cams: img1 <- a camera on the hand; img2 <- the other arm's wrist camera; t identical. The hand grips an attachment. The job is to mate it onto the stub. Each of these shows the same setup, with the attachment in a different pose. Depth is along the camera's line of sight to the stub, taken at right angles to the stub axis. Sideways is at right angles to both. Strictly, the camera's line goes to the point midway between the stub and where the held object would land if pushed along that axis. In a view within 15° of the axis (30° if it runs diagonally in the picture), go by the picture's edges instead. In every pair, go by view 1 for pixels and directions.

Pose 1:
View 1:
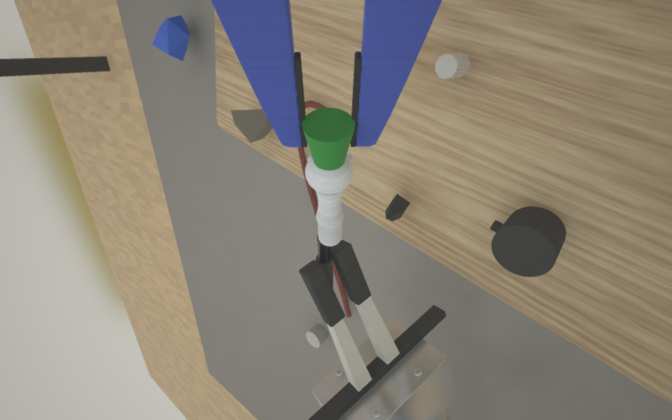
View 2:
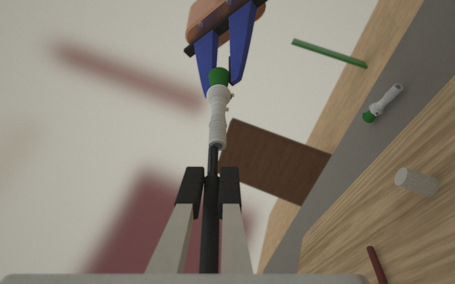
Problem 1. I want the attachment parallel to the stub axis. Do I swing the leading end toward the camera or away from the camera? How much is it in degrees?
0°
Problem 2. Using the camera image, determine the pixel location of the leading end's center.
[330, 236]
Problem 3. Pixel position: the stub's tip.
[323, 237]
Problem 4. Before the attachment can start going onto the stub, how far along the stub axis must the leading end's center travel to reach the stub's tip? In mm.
0.7 mm

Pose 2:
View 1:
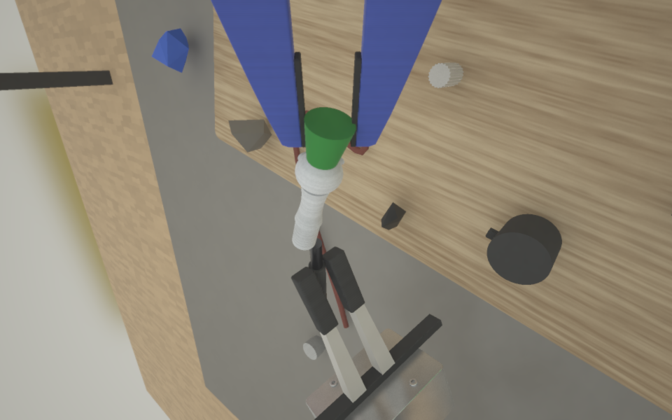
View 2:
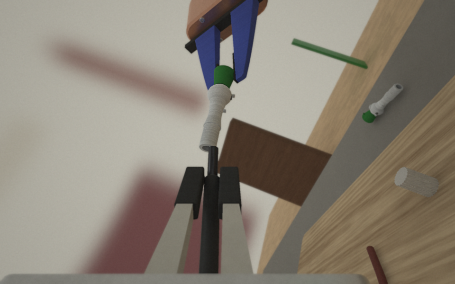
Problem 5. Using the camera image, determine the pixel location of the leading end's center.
[303, 240]
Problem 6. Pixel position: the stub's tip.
[315, 243]
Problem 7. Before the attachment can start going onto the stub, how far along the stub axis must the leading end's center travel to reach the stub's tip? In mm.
2.5 mm

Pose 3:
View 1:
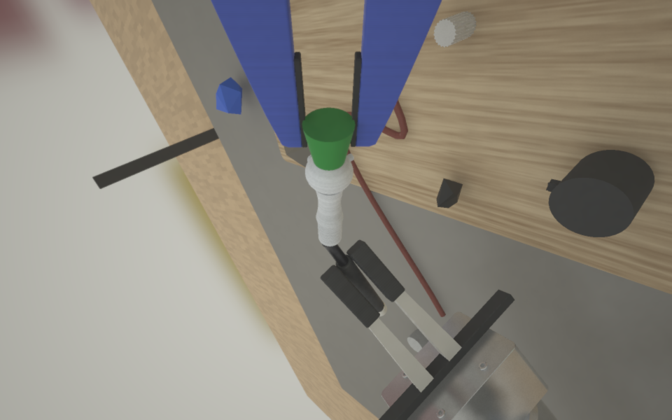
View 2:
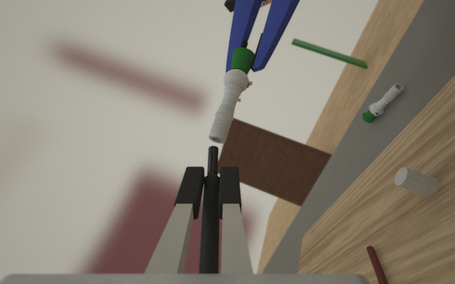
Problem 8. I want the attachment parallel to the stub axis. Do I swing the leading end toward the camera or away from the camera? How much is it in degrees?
Toward, 14°
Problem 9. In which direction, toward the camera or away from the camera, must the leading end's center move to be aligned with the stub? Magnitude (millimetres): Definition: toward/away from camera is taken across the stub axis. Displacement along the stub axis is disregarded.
Away, 2.4 mm
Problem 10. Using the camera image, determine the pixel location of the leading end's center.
[330, 236]
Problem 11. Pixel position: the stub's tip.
[327, 241]
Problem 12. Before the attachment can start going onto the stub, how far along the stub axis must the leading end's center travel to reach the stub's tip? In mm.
4.8 mm

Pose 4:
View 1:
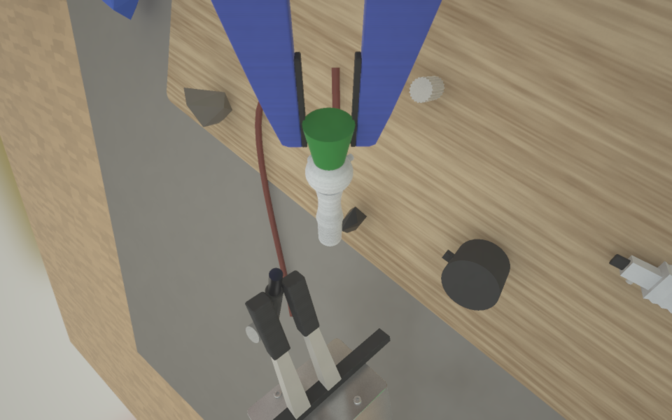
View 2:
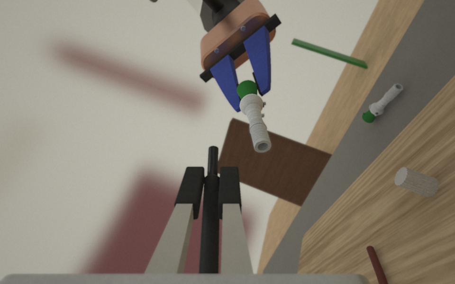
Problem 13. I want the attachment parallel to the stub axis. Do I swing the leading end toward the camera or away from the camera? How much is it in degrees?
Away, 2°
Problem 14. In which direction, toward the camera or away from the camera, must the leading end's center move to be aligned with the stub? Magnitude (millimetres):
Toward, 23.6 mm
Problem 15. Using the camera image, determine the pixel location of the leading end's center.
[330, 236]
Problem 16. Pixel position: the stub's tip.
[276, 274]
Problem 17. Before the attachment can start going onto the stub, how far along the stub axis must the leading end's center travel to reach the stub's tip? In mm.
2.1 mm
